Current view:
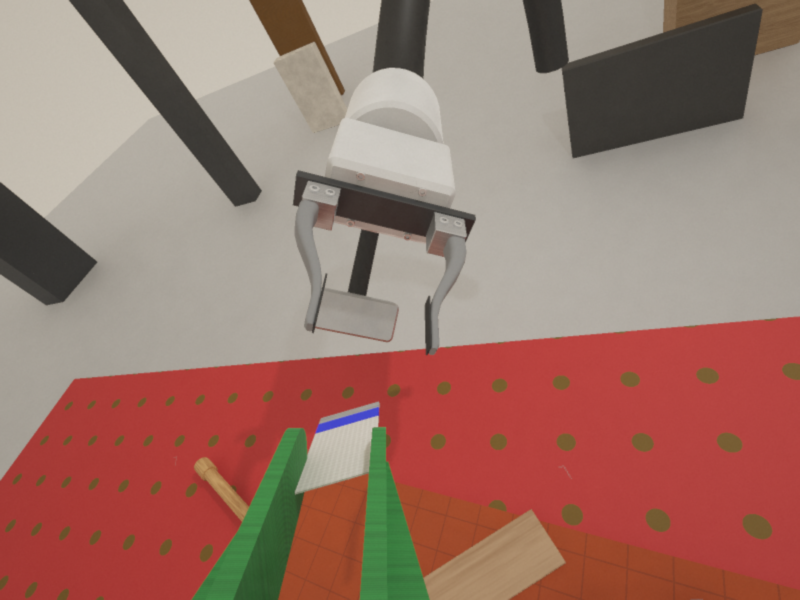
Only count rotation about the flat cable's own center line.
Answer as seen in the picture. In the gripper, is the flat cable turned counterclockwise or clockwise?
Counterclockwise

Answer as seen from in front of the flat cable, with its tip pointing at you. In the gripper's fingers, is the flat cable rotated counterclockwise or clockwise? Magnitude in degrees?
16 deg clockwise
